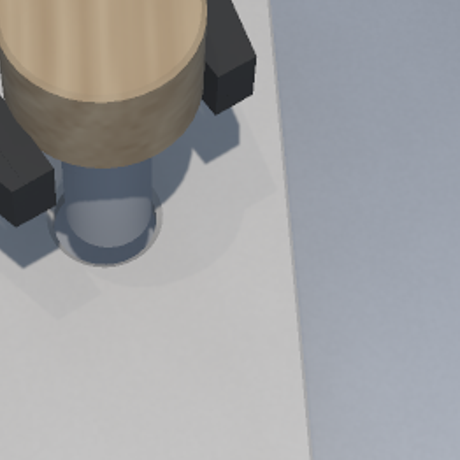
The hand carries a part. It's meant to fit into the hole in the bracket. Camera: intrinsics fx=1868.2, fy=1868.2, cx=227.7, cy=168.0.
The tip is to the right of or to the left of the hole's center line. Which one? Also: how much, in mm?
0 mm
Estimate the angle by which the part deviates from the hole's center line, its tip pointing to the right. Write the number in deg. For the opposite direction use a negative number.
0
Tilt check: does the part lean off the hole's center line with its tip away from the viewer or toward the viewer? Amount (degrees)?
Away, 2 degrees
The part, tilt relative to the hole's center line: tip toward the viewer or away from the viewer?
Away
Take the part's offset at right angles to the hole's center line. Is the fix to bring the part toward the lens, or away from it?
Away from the lens, 1 mm.
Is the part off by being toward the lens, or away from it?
Toward the lens, 1 mm.
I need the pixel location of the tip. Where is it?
(108, 208)
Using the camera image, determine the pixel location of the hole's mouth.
(104, 215)
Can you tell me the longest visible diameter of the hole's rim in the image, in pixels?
103 px
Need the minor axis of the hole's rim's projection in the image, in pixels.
90 px
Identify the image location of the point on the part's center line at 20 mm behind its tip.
(104, 119)
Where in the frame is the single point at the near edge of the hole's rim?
(106, 261)
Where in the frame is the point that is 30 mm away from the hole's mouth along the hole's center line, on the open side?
(100, 70)
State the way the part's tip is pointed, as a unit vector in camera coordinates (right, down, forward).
[-0.04, 0.47, 0.88]
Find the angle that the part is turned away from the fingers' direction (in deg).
92 degrees
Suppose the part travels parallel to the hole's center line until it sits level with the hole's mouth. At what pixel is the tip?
(109, 222)
